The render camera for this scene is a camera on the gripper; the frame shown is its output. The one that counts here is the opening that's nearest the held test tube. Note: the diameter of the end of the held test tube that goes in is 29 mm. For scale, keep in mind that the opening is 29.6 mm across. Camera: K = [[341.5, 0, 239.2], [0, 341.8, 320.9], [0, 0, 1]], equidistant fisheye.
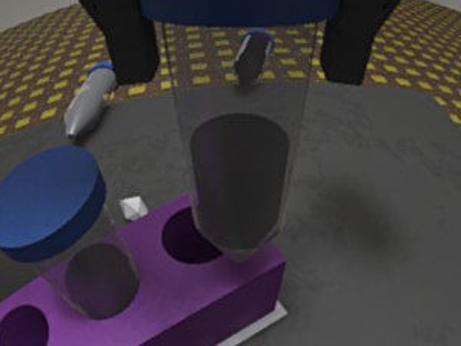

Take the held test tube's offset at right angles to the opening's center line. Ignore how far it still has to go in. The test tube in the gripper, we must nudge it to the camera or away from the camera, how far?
Away from the camera, 13 mm.
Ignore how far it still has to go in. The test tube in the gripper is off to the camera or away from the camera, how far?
To the camera, 13 mm.
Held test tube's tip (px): (239, 254)
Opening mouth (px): (197, 232)
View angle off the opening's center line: 36.2°
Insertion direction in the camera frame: [0.00, 0.35, 0.94]
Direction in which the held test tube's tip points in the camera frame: [0.00, 0.35, 0.94]
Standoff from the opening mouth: 1 mm
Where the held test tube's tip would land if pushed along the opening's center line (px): (239, 256)
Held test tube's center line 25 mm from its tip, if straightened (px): (239, 212)
